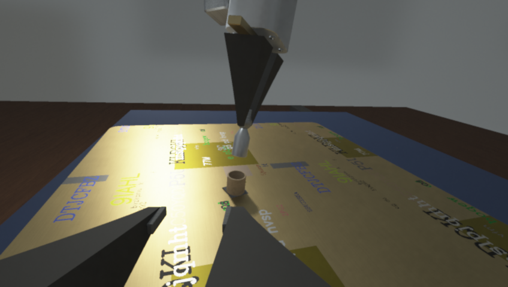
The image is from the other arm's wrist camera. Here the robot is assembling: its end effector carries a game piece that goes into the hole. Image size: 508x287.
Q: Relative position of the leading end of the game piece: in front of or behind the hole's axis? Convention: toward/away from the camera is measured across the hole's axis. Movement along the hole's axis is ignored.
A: In front

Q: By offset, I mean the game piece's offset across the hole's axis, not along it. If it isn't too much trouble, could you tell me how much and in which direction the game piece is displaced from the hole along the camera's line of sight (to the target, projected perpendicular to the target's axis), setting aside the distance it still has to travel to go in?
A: 10 mm toward the camera

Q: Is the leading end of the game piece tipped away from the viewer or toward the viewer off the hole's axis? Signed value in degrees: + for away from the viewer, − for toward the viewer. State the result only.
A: -16

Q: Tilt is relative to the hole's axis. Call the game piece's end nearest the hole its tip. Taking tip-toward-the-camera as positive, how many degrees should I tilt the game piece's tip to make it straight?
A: -16 degrees

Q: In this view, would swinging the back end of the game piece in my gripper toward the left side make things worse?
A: No
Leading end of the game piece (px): (239,155)
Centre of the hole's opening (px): (236,174)
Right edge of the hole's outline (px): (244,175)
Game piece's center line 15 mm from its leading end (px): (241,139)
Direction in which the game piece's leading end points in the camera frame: [-0.17, 0.98, 0.13]
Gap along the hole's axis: 27 mm
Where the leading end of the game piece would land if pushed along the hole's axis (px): (237,180)
